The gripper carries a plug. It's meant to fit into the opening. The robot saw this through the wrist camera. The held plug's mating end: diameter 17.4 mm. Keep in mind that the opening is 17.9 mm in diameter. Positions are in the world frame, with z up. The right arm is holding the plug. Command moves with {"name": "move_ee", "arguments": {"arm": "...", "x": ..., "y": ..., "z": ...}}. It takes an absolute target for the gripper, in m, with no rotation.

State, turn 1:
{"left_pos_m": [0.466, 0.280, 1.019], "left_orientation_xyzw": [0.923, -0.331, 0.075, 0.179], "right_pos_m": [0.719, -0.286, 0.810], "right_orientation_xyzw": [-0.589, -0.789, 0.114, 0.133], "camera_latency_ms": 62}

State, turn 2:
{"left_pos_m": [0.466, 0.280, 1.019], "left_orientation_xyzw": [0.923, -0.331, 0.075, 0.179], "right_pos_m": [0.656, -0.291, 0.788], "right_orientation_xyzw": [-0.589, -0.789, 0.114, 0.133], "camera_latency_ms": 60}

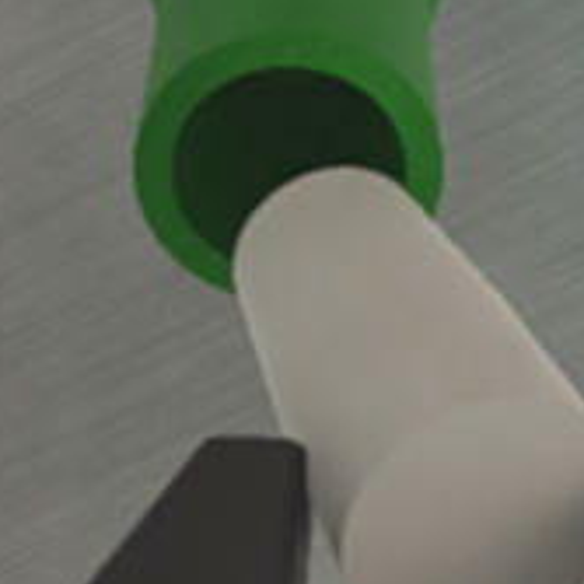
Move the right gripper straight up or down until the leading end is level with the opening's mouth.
{"name": "move_ee", "arguments": {"arm": "right", "x": 0.656, "y": -0.291, "z": 0.783}}
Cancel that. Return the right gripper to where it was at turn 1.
{"name": "move_ee", "arguments": {"arm": "right", "x": 0.719, "y": -0.286, "z": 0.810}}
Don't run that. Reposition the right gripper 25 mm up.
{"name": "move_ee", "arguments": {"arm": "right", "x": 0.656, "y": -0.291, "z": 0.813}}
